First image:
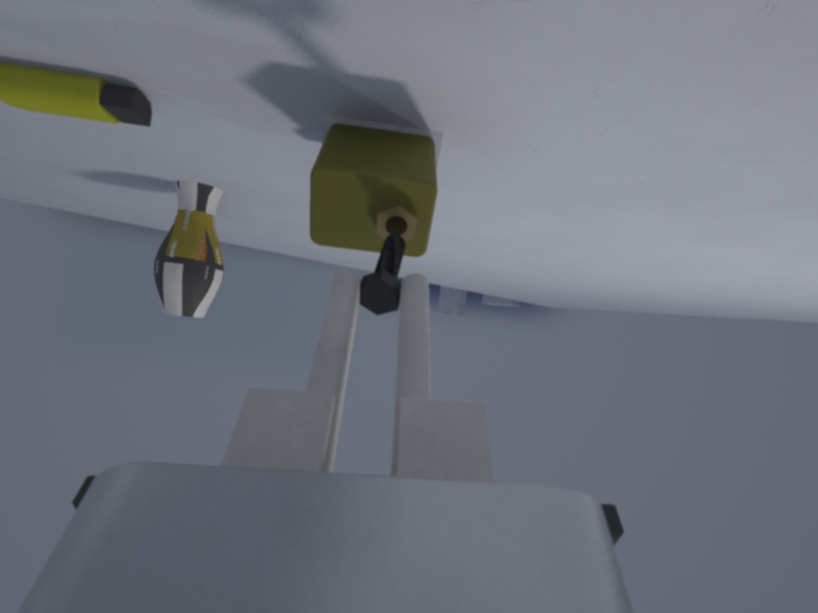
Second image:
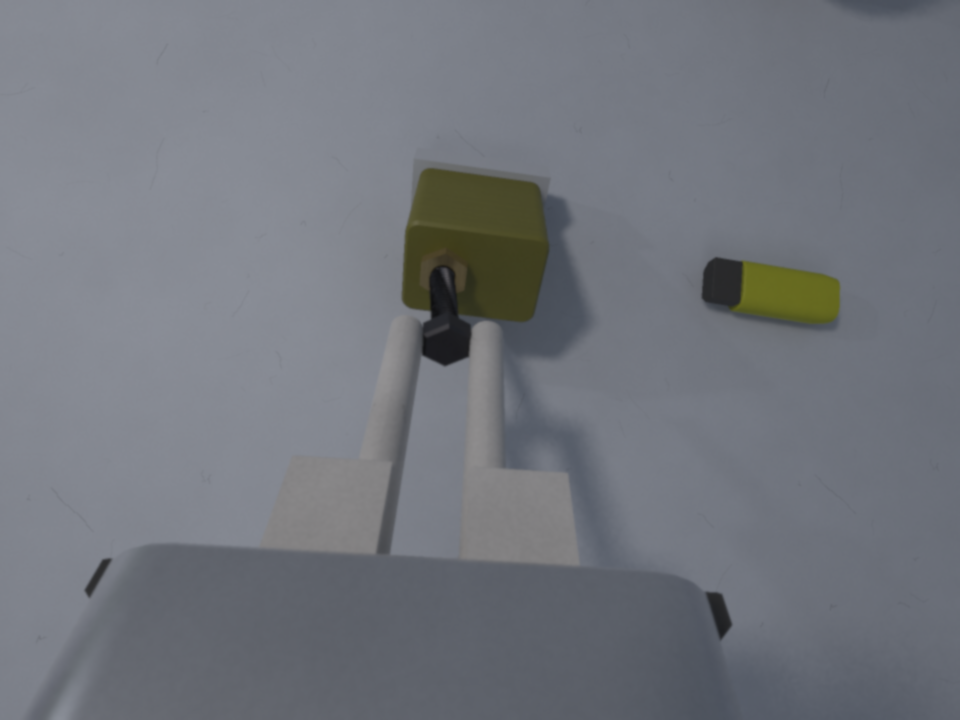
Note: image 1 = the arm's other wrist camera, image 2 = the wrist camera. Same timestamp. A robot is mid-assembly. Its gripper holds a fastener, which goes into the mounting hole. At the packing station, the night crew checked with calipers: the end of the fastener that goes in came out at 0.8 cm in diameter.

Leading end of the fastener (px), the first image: (395, 243)
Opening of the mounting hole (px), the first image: (396, 226)
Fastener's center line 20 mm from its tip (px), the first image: (386, 274)
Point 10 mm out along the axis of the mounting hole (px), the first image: (395, 240)
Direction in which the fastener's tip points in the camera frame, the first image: [0.12, -0.62, 0.78]
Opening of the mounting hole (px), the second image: (443, 276)
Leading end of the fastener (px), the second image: (441, 277)
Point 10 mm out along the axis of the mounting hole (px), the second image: (440, 293)
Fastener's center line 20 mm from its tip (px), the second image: (444, 316)
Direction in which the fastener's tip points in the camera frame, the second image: [-0.09, -0.65, 0.76]
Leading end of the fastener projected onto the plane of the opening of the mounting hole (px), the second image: (443, 267)
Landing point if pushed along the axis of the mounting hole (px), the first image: (395, 234)
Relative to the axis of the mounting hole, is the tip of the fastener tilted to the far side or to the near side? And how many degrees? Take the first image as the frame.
1 deg to the far side
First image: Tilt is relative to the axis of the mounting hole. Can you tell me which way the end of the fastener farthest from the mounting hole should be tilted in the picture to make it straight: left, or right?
Right
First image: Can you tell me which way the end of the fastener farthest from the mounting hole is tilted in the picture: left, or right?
Left
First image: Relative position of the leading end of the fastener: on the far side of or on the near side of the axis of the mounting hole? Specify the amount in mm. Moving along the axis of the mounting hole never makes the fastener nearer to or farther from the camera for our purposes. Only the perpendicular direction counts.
3.3 mm to the far side
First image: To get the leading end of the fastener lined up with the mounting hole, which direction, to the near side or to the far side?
Near side
